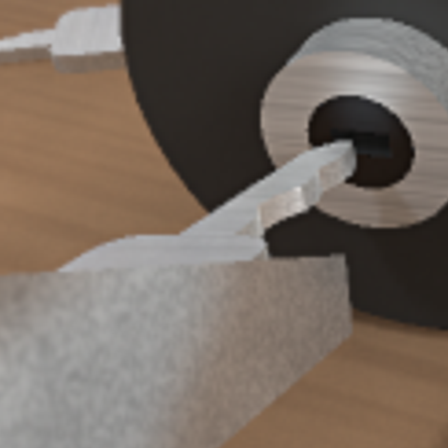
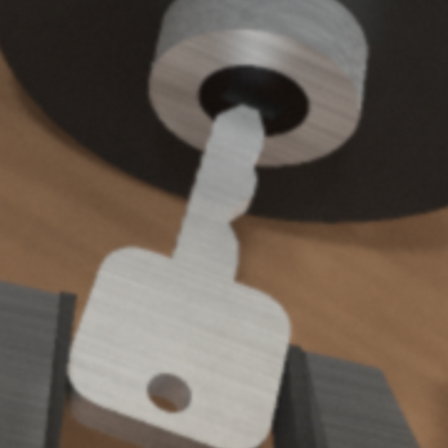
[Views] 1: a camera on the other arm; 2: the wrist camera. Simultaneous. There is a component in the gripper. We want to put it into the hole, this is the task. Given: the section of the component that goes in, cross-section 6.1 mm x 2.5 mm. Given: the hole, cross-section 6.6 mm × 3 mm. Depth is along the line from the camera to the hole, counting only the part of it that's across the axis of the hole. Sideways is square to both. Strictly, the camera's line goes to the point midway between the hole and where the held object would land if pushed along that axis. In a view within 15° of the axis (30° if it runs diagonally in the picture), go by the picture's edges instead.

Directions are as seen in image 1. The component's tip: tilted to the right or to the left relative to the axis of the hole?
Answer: right

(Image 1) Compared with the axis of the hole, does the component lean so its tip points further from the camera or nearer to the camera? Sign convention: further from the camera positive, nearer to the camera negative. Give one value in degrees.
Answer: +3

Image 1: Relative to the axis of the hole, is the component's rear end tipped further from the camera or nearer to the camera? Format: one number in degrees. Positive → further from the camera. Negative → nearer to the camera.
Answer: -3

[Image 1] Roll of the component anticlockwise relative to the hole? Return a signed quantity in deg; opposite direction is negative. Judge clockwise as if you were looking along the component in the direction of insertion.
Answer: +11
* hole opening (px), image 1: [360, 142]
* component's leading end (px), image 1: [347, 152]
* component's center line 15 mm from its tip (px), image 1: [264, 209]
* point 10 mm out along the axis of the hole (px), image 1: [323, 194]
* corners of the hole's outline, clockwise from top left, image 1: [330, 128], [388, 134], [391, 157], [333, 151]
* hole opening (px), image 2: [253, 101]
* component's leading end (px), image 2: [246, 116]
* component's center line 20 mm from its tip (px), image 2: [208, 248]
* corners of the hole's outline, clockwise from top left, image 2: [232, 82], [287, 106], [274, 120], [220, 97]
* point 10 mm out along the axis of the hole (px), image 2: [240, 177]
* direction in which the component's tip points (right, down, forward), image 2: [0.22, -0.69, 0.70]
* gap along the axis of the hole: 2.4 mm
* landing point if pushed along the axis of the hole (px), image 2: [249, 98]
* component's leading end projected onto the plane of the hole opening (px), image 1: [355, 140]
